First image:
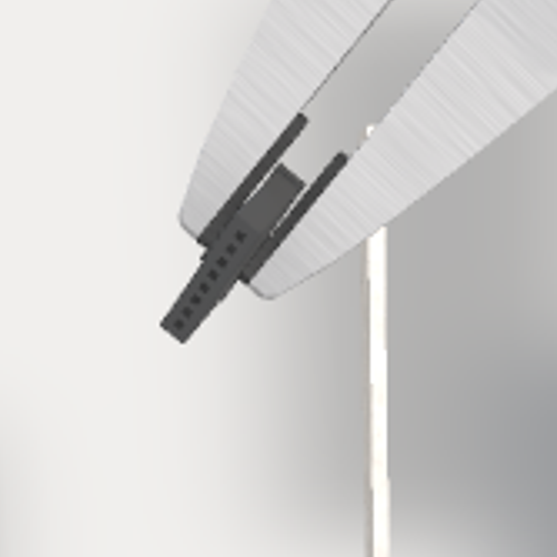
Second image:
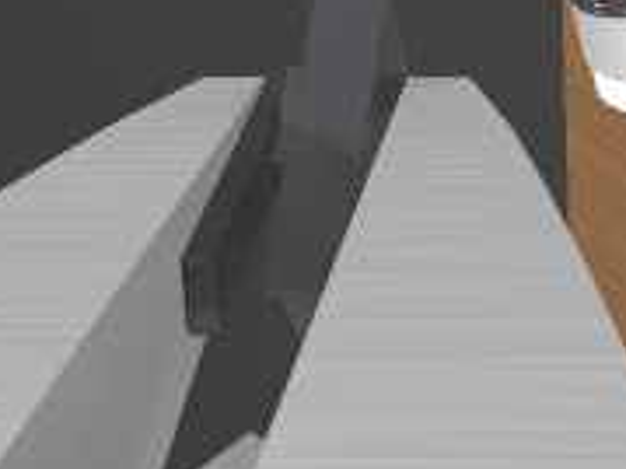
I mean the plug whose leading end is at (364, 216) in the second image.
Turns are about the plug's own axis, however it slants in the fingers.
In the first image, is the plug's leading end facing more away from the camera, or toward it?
Toward
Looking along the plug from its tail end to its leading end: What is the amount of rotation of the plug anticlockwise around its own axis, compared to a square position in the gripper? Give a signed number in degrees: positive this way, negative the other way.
-3
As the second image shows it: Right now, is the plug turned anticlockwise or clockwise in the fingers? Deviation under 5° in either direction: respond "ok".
ok
